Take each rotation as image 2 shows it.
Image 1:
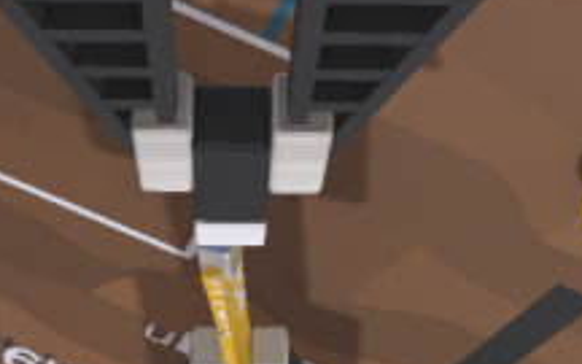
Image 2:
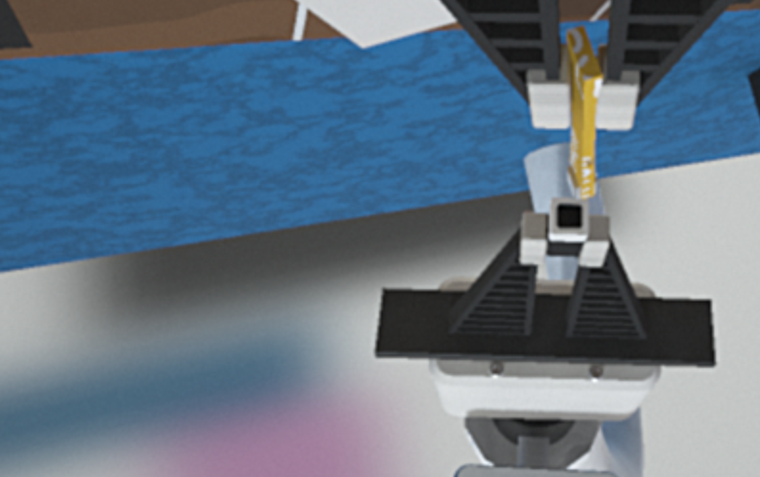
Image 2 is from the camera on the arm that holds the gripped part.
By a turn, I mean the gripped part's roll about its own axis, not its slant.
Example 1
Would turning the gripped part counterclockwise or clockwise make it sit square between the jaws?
clockwise
